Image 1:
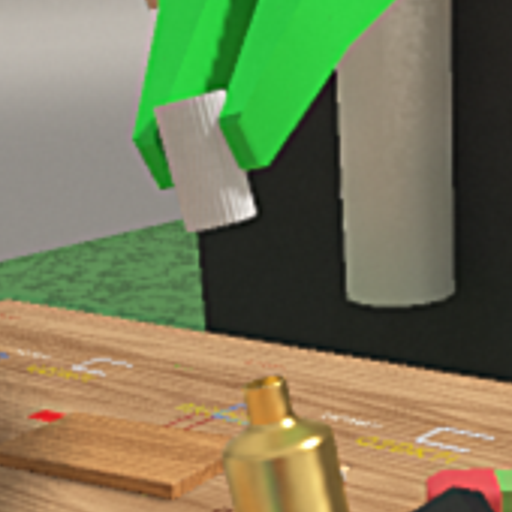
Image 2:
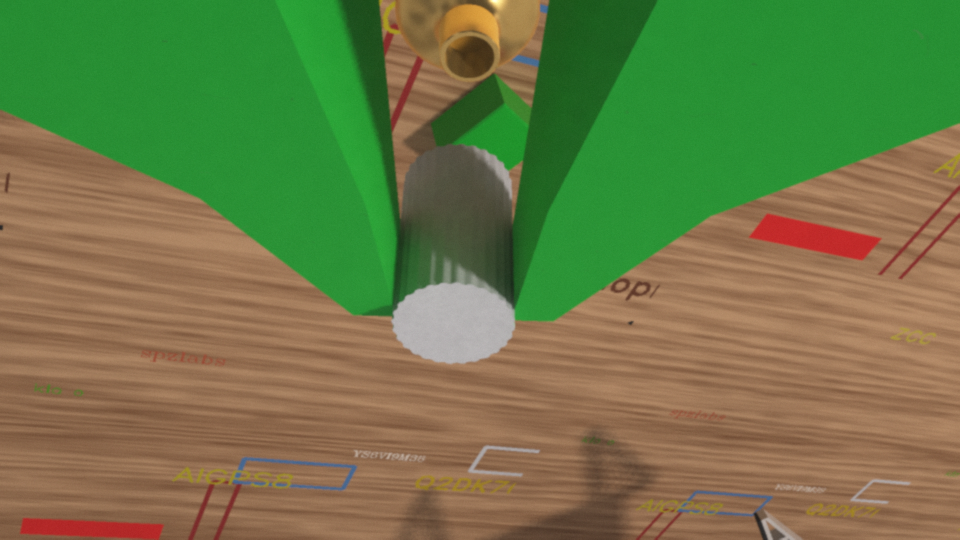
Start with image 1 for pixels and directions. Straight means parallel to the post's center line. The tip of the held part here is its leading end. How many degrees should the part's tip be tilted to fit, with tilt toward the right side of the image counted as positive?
-2°
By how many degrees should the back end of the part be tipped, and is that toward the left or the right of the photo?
2°, toward the right.
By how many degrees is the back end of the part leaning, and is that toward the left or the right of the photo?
2°, toward the left.
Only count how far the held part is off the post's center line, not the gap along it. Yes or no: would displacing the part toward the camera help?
Yes
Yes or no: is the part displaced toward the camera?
No
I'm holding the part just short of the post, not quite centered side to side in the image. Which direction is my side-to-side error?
Leftward.
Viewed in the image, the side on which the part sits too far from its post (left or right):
Left
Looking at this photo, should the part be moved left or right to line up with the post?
It should be moved right.
